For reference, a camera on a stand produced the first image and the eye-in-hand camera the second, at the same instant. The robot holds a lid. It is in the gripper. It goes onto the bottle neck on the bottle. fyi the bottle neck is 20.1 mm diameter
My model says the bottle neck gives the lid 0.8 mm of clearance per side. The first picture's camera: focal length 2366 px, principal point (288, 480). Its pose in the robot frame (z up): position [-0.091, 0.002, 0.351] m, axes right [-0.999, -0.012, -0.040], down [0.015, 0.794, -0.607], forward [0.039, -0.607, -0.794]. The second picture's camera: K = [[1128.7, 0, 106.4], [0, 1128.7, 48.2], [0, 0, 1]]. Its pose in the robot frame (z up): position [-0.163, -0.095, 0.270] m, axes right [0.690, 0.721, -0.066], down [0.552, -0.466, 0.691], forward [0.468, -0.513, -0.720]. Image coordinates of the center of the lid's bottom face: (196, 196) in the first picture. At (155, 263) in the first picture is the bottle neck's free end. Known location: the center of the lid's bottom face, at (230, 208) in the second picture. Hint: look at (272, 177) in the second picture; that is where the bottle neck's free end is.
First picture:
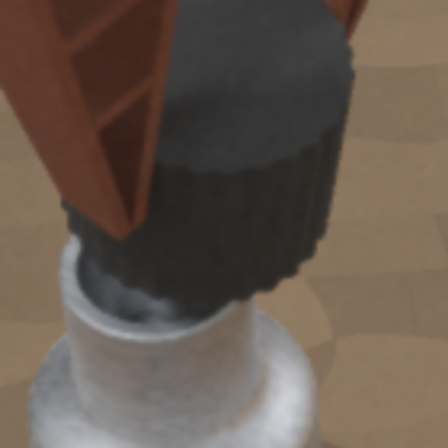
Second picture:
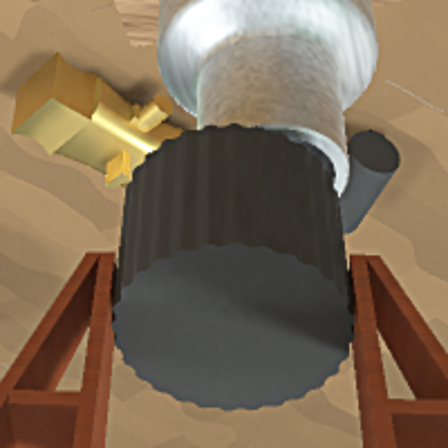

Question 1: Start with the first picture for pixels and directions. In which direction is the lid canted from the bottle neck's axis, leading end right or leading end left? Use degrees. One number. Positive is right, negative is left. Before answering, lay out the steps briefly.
Leading end at (196, 196)
20 mm back along its center line: (209, 64)
If it were straight, that would be at (181, 47)
The difference has a component of 26.0 px right
At about 10.58 px/mm, that's 26.0 / 10.58 = 2.5 mm
Its back end leans asin(2.5 / 20) = 7° that way, so its leading end points left
Answer: -7
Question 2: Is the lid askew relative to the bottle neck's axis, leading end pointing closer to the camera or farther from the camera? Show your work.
Leading end at (196, 196)
20 mm back along its center line: (209, 64)
If it were straight, that would be at (181, 47)
The difference has a component of 17.1 px closer to the camera
At about 7.23 px/mm, that's 17.1 / 7.23 = 2.4 mm
Its back end leans asin(2.4 / 20) = 7° that way, so its leading end points farther from the camera
Answer: farther
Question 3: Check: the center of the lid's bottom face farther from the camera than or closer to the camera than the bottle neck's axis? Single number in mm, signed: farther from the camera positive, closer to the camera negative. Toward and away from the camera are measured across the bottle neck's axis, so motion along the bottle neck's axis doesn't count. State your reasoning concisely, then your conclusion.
The first picture: leading end at (196, 196), bottle neck at (155, 263)
The second picture: leading end at (230, 208), bottle neck at (272, 177)
Let g be the gap along the axis, d the offset away from the first picture's camera, and s the offset to the right in the first picture
s ≈ 4.9 mm
In the first picture it looks 6.3 mm out along the axis: 0.68 g + 0.73 d - 0.01 s = 6.3
In the second picture it looks -5.5 mm across the axis (right is positive): -0.73 d - 0.68 s = -5.5
Solving: g = 6.1 mm, d = 3.0 mm
Answer: 3.0
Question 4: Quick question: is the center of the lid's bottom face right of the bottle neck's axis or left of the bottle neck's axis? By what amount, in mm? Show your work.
Leading end at (196, 196), bottle neck at (155, 263)
Gap along the axis ≈ 6.1 mm
Pushed straight on, it lands at (200, 237)
Its miss has a component of 47.8 px right
Scale that way ≈ 9.71 px/mm
Offset = 47.8 / 9.71 = 4.9 mm
Answer: 4.9 mm right
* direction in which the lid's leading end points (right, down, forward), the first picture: [-0.10, 0.52, 0.85]
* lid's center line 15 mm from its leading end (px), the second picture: (231, 294)
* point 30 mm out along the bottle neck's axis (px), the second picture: (283, 381)
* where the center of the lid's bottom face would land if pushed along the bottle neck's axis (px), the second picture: (230, 171)
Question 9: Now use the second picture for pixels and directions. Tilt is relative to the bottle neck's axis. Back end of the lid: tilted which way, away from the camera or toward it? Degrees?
Toward the camera, 10°
